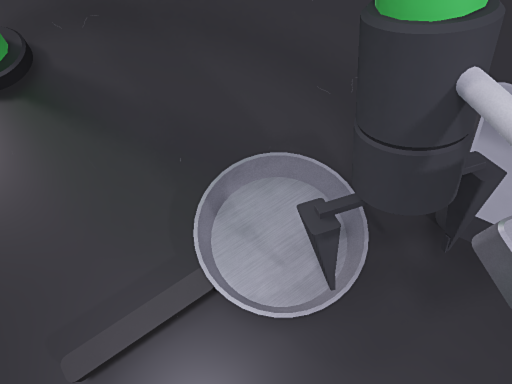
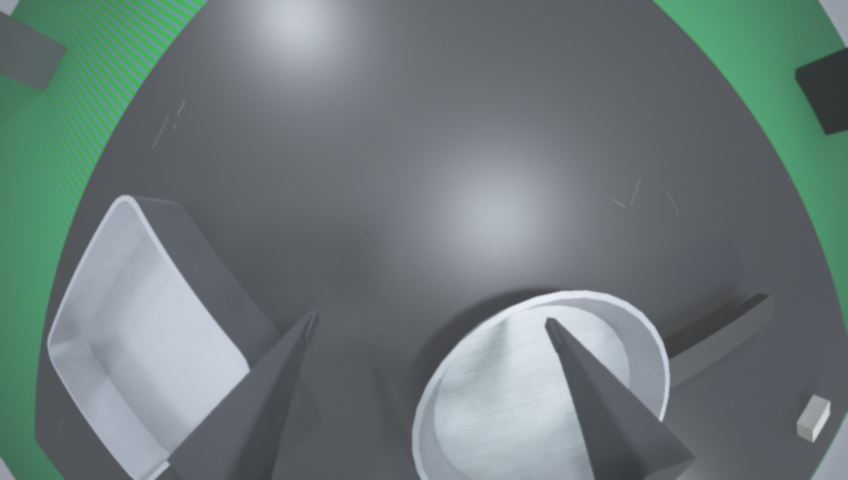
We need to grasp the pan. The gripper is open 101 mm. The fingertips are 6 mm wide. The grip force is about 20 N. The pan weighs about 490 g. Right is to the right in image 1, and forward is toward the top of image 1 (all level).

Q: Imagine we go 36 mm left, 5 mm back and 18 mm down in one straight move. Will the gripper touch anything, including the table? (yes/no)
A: no
